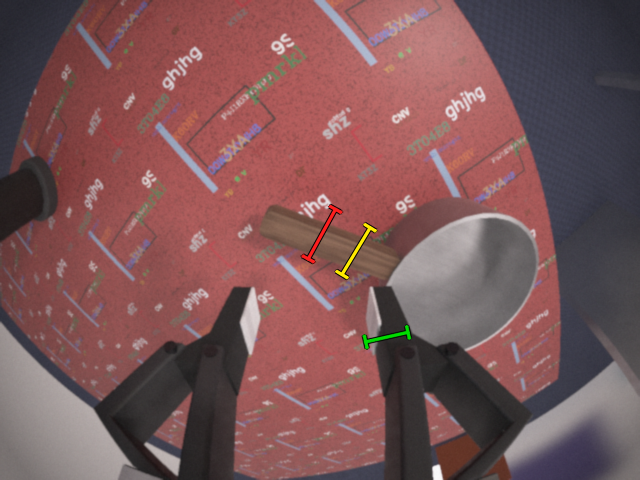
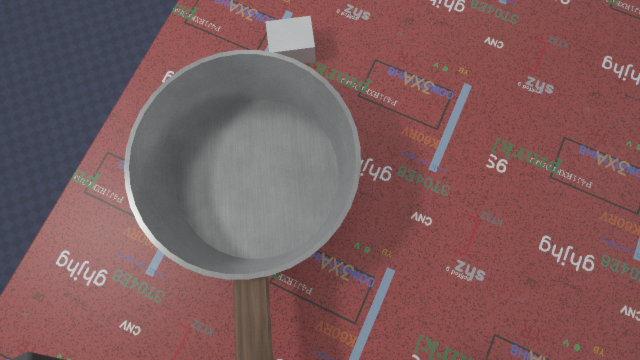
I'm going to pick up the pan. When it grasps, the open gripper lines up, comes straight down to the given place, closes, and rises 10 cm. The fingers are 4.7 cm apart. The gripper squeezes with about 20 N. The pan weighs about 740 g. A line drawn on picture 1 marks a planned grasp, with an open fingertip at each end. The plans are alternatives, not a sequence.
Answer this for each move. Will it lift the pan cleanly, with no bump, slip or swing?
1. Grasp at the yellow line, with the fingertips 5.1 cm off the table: No
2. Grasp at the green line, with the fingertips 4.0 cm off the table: No
